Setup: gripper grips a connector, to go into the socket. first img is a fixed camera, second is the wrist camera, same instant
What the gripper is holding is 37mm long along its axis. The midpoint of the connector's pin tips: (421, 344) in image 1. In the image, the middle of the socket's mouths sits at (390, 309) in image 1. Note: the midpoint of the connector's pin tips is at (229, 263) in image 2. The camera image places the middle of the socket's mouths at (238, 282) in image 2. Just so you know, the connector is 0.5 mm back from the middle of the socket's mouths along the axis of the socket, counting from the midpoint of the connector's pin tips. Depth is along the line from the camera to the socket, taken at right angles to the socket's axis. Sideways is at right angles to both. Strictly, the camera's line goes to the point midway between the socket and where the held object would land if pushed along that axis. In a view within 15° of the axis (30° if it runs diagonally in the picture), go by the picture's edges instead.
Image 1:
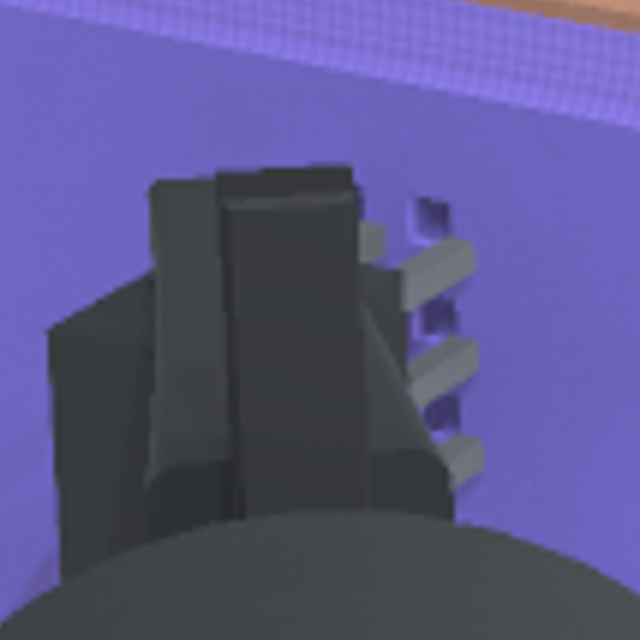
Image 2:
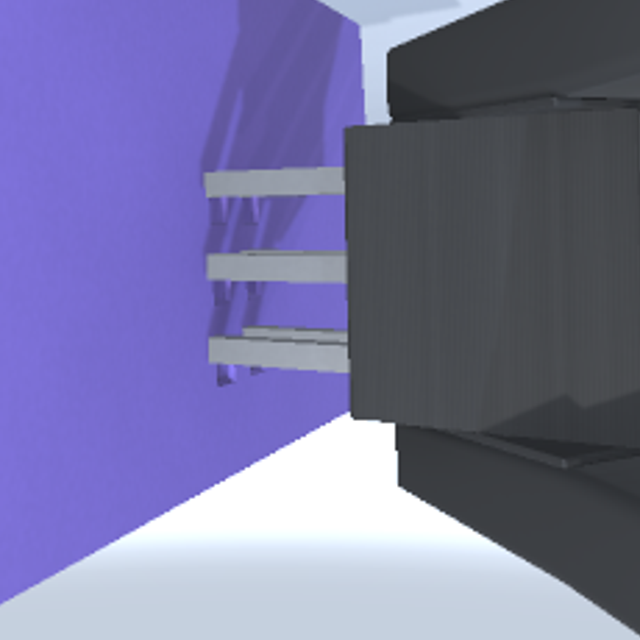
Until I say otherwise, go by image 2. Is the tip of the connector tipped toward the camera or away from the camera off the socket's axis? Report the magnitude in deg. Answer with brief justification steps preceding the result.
If it were straight, the connector would be seen about 65° from end-on
It's seen about 65° from end-on
Its back end leans 65 - 65 = 0°
Final answer: 0°

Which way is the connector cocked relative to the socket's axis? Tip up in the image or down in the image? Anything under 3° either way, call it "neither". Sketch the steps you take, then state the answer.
Tip at (229, 263)
30 mm back along its center line: (550, 268)
If it were straight, that would be at (550, 255)
The difference has a component of 13.7 px down in the image
At about 11.8 px/mm, that's 13.7 / 11.8 = 1.2 mm
Its back end leans asin(1.2 / 30) = 2° that way, so its tip points up in the image
Final answer: neither

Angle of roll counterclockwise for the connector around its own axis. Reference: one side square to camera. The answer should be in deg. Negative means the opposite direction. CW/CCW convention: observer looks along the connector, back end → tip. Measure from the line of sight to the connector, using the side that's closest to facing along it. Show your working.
Across its tip, its midline runs from (227, 173) to (231, 354)
Square to the camera, that would run from (230, 173) to (229, 355)
So it's rolled about 4° counterclockwise
Final answer: 4

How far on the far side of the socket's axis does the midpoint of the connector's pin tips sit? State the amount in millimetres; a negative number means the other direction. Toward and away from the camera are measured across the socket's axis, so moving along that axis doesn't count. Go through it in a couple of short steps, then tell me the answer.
Image 2: tip at (229, 263), socket at (238, 282)
Image 1: tip at (421, 344), socket at (390, 309)
Let g be the gap along the axis, d the offset away from image 2's camera, and s the offset downward in image 2
s ≈ -1.9 mm
In image 2 it looks -0.8 mm out along the axis: 0.91 g + 0.42 d = -0.8
In image 1 it looks 3.5 mm across the axis (down is positive): -0.65 d - 0.76 s = 3.5
Solving: g = 0.6 mm, d = -3.2 mm
Final answer: -3.2

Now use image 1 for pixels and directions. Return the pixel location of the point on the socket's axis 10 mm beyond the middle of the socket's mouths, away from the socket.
(320, 357)

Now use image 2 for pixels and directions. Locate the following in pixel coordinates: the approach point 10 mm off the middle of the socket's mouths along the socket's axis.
(330, 280)

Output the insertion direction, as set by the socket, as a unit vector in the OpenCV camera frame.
[-0.86, 0.06, 0.51]

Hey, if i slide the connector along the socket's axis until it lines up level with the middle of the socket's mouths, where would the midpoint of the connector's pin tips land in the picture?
(225, 264)

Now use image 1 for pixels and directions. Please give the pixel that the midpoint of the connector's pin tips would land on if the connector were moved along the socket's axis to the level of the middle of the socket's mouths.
(424, 341)
